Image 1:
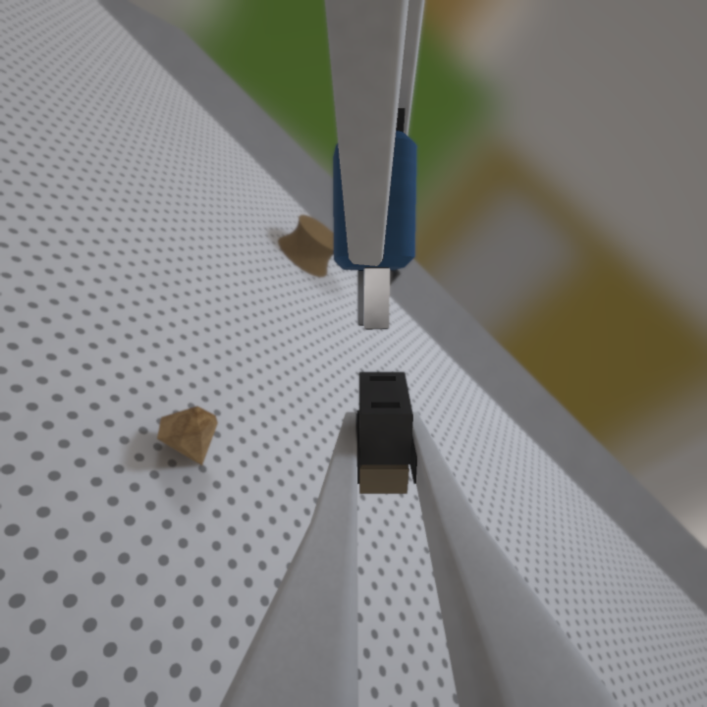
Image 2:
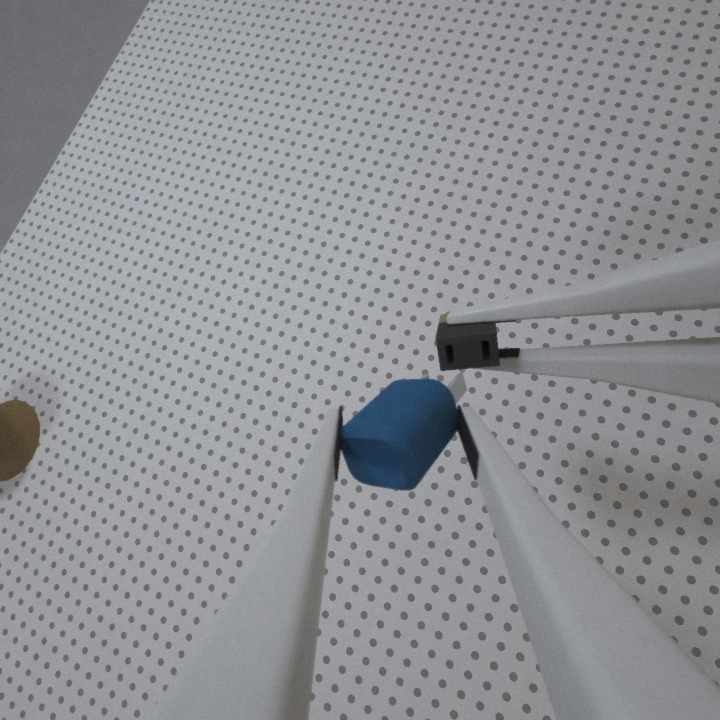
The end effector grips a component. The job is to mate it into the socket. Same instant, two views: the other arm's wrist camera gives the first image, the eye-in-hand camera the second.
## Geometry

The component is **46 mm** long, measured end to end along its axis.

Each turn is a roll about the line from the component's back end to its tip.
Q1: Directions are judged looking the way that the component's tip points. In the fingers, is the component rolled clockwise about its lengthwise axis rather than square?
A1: No
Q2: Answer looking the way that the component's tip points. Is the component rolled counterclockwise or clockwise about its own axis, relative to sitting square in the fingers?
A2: Counterclockwise
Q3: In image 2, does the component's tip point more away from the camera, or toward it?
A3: Away
